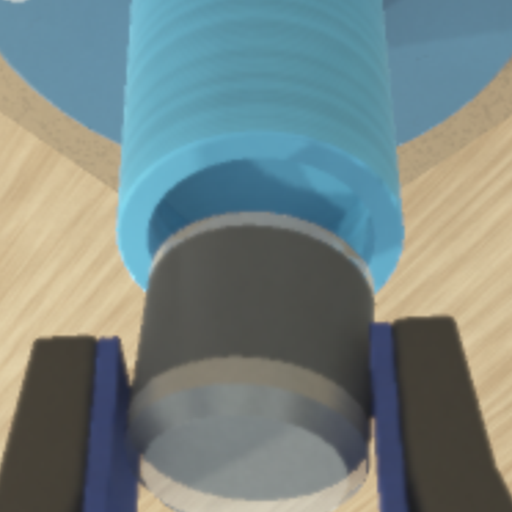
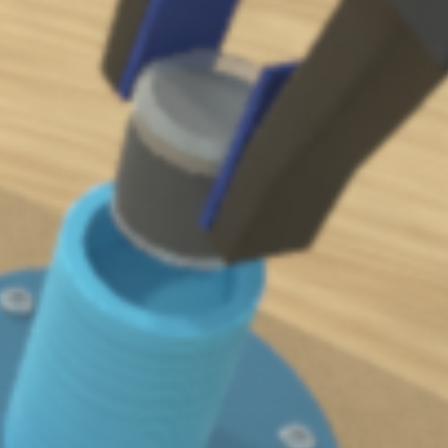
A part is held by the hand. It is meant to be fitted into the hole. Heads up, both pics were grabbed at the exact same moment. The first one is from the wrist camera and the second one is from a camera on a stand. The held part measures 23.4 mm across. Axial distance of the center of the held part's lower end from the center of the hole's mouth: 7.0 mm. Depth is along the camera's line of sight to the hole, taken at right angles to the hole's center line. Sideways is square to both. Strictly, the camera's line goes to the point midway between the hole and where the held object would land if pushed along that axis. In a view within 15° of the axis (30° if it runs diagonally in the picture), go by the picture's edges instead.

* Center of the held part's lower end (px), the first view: (263, 278)
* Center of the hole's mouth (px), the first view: (262, 243)
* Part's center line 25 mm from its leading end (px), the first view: (245, 475)
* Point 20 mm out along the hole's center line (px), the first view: (264, 387)
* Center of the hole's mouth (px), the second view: (163, 253)
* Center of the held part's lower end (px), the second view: (186, 220)
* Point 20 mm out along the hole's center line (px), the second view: (193, 163)
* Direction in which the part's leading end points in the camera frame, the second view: [-0.05, 0.78, 0.62]
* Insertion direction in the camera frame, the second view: [-0.08, 0.74, 0.67]
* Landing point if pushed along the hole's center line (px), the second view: (176, 251)
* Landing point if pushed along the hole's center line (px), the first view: (263, 229)
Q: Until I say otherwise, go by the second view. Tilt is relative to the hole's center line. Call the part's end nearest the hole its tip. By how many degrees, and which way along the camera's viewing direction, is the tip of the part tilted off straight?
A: 3° toward the camera
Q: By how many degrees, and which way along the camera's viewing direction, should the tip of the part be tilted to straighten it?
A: 3° away from the camera
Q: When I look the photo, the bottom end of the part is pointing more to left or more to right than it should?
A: right
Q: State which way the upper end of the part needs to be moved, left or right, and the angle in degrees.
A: Right, 3 degrees
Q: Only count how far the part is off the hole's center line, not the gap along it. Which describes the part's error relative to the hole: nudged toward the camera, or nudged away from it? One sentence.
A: It's nudged away from the camera.
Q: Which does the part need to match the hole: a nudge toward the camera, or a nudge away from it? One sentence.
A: It needs a nudge toward the camera.
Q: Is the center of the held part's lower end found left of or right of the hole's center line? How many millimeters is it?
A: Right, 1.7 mm
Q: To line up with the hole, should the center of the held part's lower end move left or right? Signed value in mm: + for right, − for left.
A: -1.7
